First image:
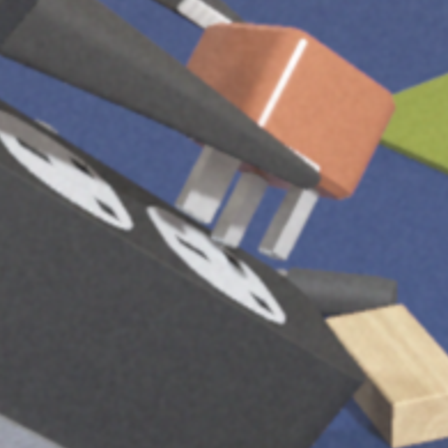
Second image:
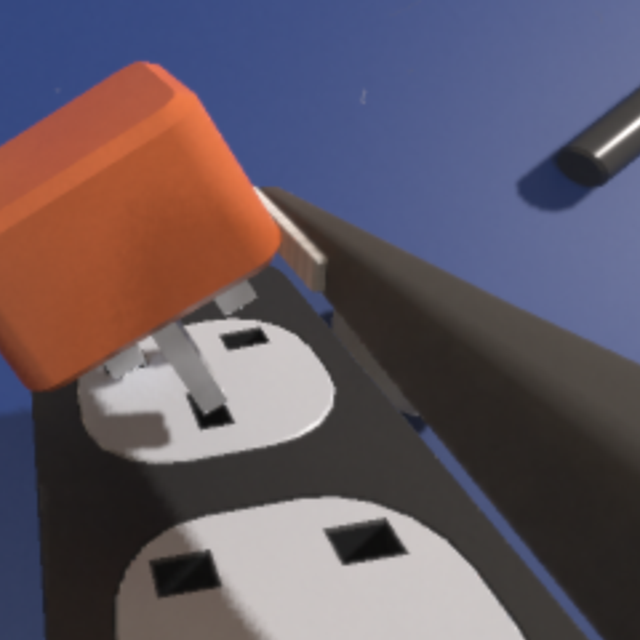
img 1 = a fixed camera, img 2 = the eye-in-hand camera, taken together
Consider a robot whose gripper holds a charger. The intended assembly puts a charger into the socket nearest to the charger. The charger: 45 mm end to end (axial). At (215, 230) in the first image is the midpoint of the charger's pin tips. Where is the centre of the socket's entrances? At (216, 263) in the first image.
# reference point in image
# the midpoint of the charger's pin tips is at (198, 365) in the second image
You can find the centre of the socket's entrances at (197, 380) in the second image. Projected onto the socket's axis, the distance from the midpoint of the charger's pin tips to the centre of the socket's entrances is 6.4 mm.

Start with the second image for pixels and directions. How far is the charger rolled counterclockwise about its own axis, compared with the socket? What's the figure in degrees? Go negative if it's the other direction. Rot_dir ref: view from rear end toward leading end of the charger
0
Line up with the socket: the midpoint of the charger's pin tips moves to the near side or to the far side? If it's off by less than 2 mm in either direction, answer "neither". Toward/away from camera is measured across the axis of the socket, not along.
far side
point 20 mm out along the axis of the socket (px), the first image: (269, 194)
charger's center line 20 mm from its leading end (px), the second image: (133, 270)
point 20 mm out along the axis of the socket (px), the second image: (177, 274)
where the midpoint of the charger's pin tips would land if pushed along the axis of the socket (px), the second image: (204, 399)
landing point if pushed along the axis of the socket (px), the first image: (199, 252)
